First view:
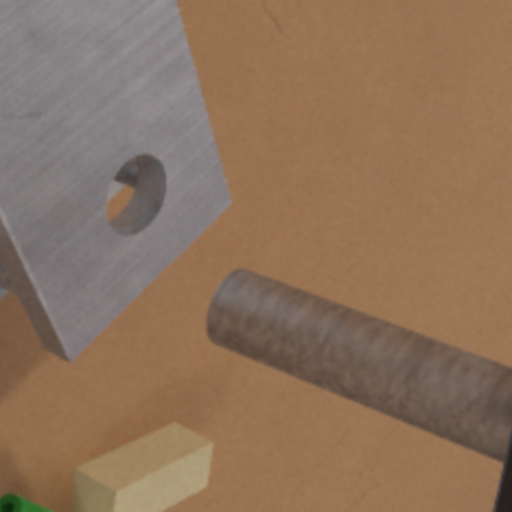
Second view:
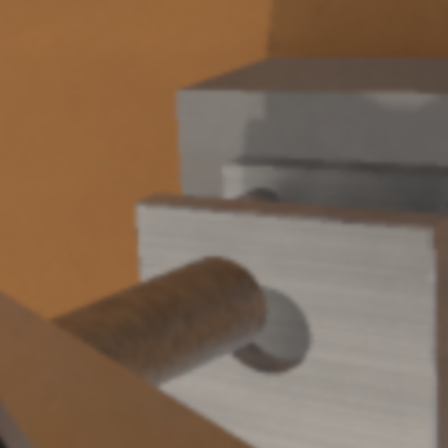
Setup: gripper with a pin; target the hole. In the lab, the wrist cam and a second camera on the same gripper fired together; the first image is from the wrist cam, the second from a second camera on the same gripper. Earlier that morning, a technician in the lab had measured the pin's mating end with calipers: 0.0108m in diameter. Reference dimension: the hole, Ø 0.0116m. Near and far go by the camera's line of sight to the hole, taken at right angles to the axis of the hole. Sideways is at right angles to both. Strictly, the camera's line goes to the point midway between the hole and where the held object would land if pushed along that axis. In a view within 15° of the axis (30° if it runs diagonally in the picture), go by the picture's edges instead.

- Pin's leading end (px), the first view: (231, 306)
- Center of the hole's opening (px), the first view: (137, 195)
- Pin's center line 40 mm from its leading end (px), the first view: (507, 414)
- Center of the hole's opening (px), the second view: (263, 329)
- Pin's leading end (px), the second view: (220, 302)
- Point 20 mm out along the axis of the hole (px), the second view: (177, 379)
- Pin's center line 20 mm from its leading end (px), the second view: (112, 349)
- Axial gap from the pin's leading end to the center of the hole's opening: 18 mm
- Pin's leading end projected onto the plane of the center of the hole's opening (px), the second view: (295, 261)
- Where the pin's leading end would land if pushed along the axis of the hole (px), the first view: (134, 263)
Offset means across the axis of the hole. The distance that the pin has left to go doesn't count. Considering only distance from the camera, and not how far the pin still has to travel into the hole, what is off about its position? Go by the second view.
It is too close to the camera
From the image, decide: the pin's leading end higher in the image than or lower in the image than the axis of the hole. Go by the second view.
Higher
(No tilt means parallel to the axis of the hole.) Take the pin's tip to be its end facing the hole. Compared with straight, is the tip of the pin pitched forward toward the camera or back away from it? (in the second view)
The tip is pitched forward toward the camera.
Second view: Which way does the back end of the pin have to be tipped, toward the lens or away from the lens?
Toward the lens
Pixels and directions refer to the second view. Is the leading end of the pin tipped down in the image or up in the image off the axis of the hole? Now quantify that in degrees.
Down, 3.0°
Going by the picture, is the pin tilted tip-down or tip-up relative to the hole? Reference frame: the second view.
tip-down
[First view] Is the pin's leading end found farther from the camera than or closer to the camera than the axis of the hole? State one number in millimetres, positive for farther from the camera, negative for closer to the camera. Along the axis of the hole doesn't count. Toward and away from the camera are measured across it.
5
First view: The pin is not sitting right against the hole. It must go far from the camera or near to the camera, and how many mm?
Near to the camera, by 5 mm.
